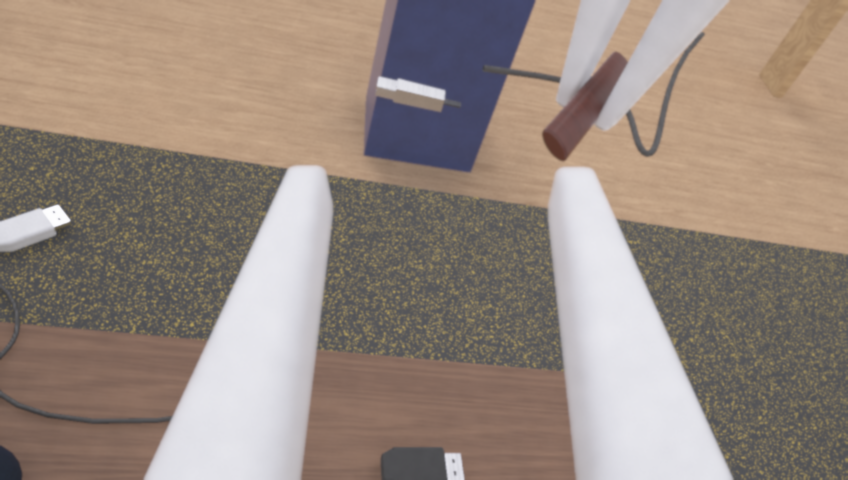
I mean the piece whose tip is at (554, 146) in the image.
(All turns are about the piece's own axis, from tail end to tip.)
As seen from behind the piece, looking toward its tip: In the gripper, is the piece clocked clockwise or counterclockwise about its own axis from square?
counterclockwise
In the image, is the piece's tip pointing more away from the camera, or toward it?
toward
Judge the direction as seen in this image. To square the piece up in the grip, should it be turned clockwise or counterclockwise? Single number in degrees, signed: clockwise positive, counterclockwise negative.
-32
